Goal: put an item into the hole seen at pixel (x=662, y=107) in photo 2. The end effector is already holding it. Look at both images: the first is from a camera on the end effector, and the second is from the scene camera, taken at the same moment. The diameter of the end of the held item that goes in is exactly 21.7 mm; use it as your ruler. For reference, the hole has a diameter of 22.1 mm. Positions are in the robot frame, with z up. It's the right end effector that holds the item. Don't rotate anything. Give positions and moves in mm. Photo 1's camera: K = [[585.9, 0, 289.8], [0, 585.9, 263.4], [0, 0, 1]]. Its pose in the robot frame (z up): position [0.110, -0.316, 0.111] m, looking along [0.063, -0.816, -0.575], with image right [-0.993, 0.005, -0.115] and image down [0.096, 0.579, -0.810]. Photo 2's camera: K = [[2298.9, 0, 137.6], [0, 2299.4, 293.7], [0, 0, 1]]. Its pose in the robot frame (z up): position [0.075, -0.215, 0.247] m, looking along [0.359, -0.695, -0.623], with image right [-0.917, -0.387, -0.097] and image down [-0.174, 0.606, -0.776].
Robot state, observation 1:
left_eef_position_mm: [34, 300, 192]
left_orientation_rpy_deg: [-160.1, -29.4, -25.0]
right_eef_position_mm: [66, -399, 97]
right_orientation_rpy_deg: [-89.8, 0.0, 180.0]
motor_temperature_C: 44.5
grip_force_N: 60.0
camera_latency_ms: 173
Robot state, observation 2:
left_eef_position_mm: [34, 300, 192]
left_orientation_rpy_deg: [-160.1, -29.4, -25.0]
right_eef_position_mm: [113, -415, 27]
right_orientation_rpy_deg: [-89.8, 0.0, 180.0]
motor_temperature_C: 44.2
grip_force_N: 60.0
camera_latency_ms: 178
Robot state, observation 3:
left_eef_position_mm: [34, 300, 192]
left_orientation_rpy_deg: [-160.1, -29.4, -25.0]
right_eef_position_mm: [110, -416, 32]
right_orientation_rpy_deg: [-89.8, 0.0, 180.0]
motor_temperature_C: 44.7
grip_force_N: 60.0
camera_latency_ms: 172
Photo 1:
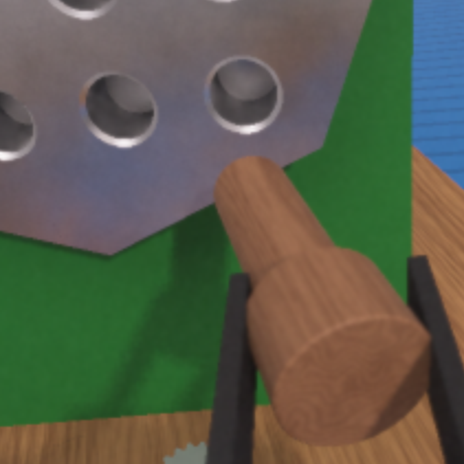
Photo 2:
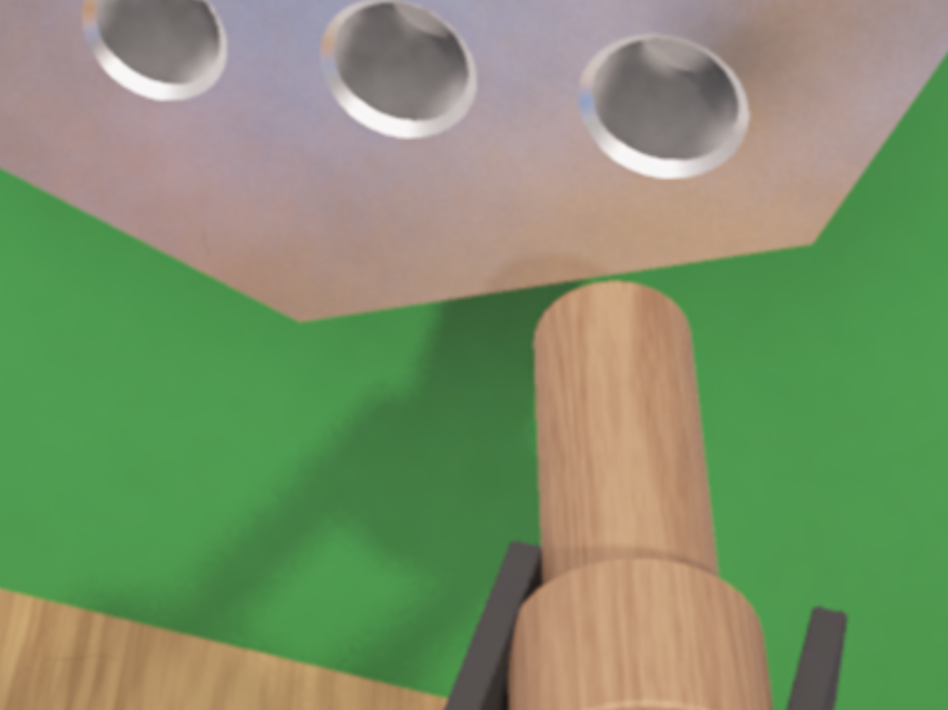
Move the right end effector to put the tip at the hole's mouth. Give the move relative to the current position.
[2, -37, 15]

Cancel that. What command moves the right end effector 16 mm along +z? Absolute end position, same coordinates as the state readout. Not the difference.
[110, -416, 48]
